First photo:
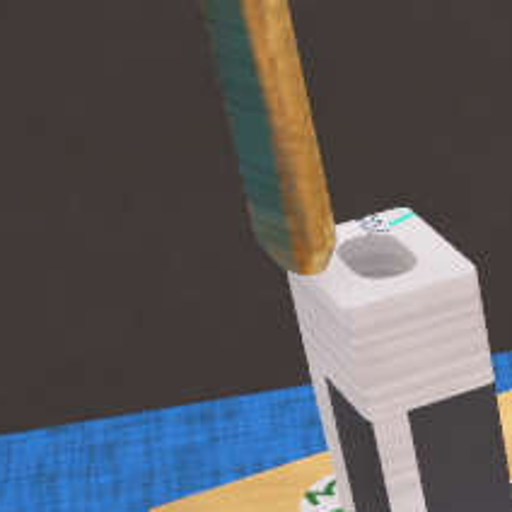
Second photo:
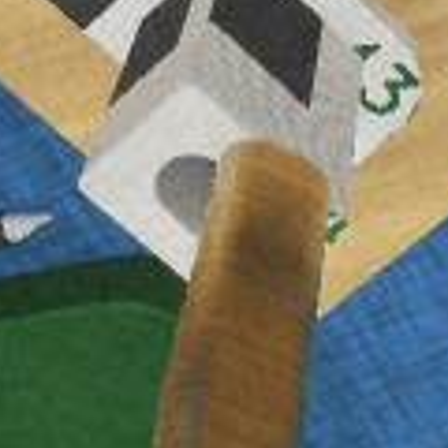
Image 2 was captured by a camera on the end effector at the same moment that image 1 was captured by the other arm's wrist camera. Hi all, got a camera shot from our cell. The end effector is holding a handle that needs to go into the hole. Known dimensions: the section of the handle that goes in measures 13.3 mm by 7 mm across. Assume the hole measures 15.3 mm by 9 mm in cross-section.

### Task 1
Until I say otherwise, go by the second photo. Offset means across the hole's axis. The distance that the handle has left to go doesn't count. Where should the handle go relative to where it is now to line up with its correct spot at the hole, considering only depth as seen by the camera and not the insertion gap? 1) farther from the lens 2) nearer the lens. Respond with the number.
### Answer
1
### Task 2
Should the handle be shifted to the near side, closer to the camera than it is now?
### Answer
No
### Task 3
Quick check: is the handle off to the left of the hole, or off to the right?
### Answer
It's off to the right.
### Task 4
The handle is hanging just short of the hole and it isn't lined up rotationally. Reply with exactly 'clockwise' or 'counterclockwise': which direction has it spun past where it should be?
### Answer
counterclockwise
